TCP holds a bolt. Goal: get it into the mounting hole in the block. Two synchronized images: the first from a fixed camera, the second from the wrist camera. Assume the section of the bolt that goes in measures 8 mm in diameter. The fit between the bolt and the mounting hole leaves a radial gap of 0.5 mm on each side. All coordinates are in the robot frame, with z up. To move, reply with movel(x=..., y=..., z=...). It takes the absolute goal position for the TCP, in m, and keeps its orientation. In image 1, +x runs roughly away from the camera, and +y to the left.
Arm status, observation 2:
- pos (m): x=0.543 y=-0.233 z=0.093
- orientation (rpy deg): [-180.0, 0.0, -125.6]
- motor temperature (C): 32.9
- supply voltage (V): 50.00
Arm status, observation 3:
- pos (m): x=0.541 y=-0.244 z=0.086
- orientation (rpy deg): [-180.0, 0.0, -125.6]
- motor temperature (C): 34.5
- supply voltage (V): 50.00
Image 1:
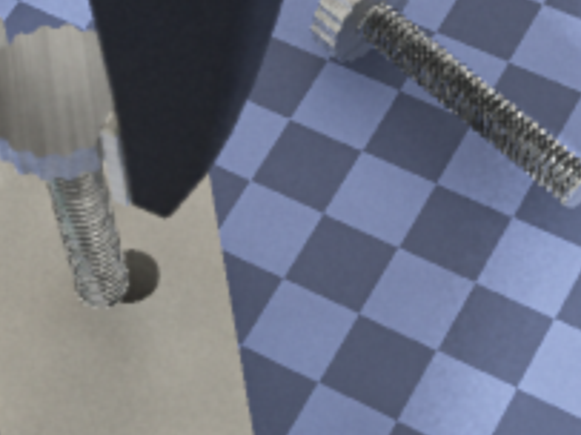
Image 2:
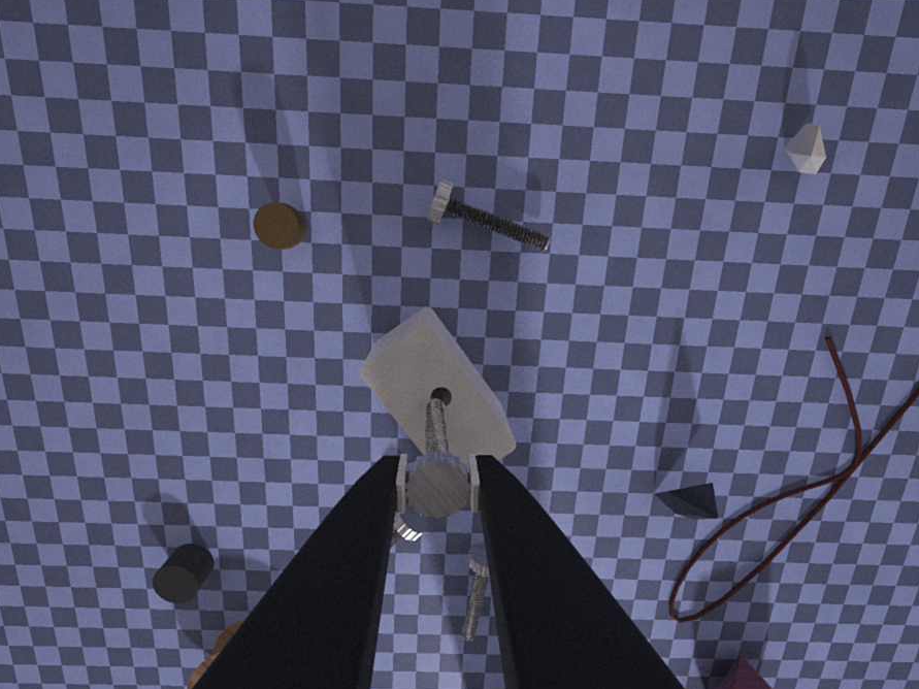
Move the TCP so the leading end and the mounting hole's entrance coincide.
movel(x=0.543, y=-0.248, z=0.085)
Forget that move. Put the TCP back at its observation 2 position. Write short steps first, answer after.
Now at x=0.541 y=-0.244 z=0.086
Move by x=0.002 y=0.011 z=0.007
x: 0.541 + 0.002 = 0.543
y: -0.244 + 0.011 = -0.233
z: 0.086 + 0.007 = 0.093
=> movel(x=0.543, y=-0.233, z=0.093)
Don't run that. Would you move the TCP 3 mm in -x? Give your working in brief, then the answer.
Now at x=0.541 y=-0.244 z=0.086
Move by x=-0.003 y=0.000 z=0.000
x: 0.541 - 0.003 = 0.538
y: -0.244 + 0.000 = -0.244
z: 0.086 + 0.000 = 0.086
=> movel(x=0.538, y=-0.244, z=0.086)
